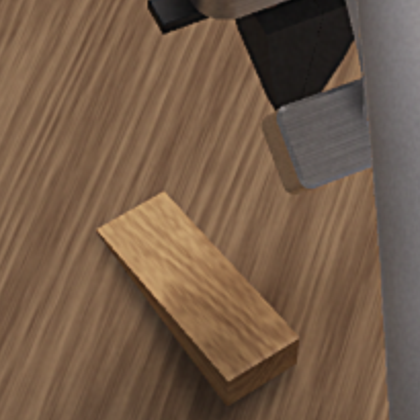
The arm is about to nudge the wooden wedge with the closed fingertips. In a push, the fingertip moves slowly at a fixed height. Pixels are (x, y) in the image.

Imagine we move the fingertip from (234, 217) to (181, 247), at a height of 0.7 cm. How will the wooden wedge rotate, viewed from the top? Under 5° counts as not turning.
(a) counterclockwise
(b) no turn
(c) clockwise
a
